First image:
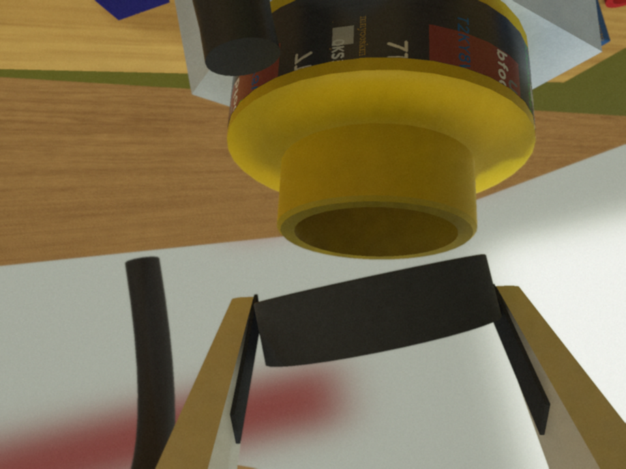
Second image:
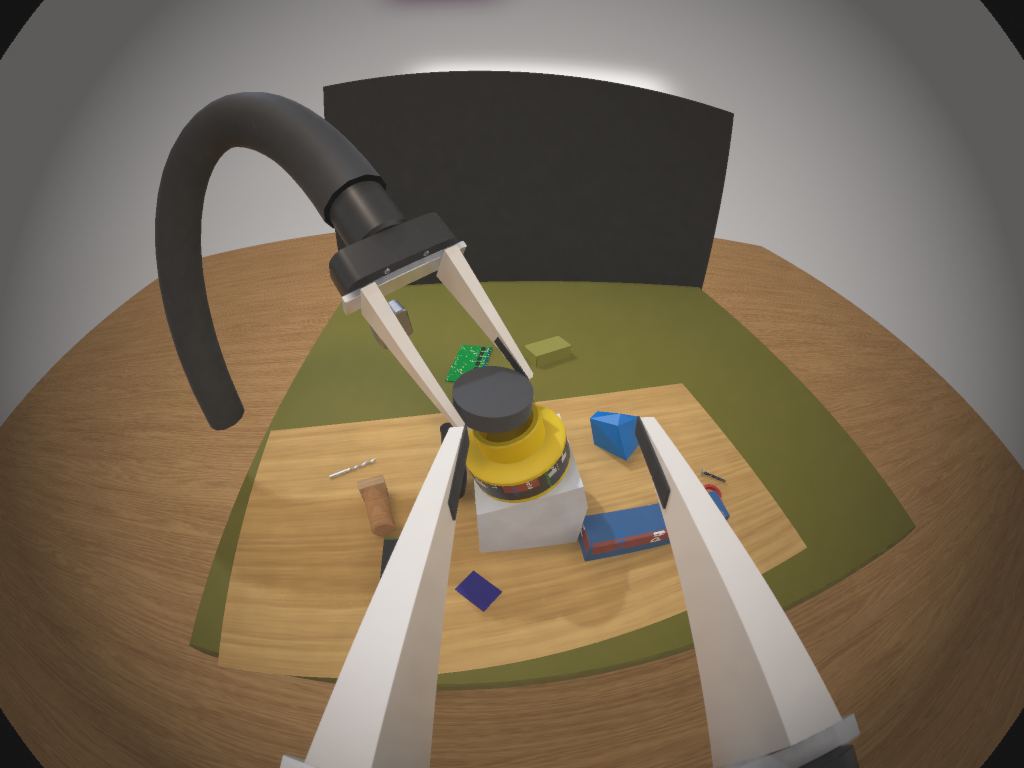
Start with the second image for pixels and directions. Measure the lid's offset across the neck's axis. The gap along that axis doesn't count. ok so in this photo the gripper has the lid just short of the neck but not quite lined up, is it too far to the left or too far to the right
too far to the left

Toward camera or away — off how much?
5.0 mm away from the camera.

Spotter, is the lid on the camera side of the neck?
No

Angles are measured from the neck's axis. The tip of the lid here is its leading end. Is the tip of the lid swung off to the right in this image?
No.

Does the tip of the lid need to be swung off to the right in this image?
Yes.

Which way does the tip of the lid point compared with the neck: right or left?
Left
